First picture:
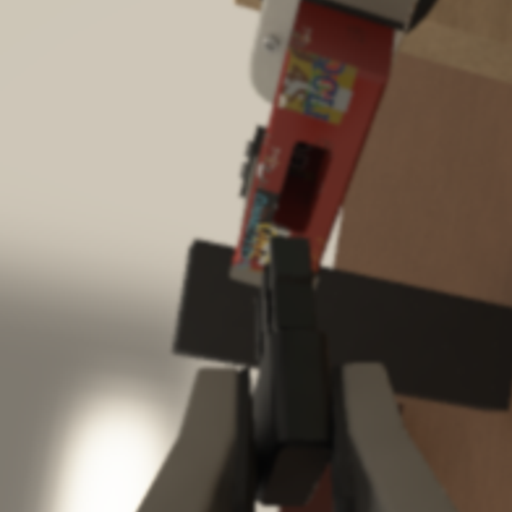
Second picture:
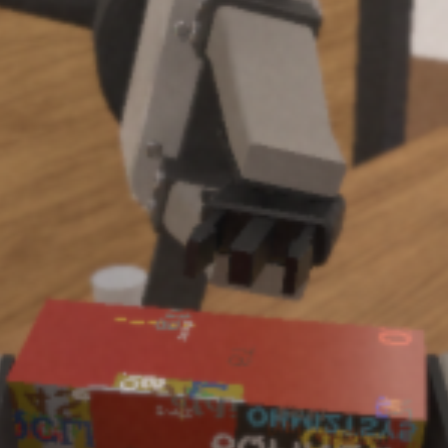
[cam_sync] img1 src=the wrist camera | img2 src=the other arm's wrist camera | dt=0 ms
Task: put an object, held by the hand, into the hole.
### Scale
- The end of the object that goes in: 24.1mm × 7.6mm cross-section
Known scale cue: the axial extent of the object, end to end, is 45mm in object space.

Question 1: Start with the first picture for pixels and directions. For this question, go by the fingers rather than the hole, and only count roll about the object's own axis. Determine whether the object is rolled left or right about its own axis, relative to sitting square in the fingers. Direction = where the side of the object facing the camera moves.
Right

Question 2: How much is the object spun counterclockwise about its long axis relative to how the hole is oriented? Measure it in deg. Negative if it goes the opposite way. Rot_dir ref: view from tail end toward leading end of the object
3

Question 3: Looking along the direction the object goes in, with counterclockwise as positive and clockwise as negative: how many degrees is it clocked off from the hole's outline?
3°

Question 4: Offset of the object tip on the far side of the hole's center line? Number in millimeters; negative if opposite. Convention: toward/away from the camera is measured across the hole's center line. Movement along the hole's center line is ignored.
-3.5

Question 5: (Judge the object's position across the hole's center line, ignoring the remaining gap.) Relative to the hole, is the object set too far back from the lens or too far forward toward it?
Too far forward toward the lens, 3.5 mm.

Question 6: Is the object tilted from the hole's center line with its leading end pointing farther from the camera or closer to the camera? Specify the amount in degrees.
7° closer

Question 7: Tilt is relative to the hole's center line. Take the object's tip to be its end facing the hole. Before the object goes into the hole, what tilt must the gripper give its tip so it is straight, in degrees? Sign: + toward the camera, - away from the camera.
-7°

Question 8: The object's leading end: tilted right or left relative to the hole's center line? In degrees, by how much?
13° left

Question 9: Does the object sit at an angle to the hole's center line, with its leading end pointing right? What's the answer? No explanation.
No

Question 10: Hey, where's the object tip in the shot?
x=281, y=271

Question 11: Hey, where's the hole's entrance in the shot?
x=301, y=190

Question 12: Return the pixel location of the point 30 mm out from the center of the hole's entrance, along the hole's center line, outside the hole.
x=280, y=288

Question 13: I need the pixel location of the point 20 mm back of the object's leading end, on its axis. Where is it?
x=286, y=357

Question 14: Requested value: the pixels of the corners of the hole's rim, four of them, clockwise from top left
x=295, y=138, x=334, y=150, x=306, y=235, x=270, y=225

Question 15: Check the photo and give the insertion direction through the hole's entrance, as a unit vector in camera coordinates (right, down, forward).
[0.13, -0.81, 0.57]

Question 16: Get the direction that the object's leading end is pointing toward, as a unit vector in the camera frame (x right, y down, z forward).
[-0.07, -0.89, 0.45]

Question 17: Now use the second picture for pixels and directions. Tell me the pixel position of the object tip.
x=240, y=267

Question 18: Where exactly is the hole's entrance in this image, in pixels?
x=237, y=363

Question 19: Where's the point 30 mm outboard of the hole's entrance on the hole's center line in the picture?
x=258, y=269

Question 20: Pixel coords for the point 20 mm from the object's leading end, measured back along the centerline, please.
x=261, y=237

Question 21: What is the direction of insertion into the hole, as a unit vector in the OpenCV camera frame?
[-0.15, 0.63, -0.76]

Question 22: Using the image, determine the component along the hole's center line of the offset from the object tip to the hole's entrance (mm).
28.6

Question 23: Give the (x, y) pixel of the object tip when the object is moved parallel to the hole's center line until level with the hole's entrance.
x=217, y=357

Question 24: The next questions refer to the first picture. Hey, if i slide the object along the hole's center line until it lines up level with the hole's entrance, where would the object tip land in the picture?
x=301, y=177
